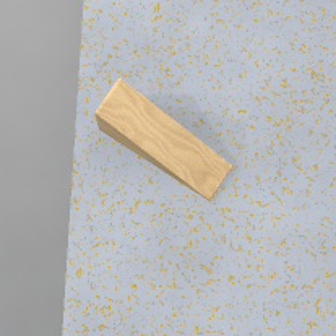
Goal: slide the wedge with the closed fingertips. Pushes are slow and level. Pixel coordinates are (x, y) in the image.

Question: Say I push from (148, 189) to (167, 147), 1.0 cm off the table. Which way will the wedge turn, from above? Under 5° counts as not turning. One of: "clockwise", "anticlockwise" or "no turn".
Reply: anticlockwise
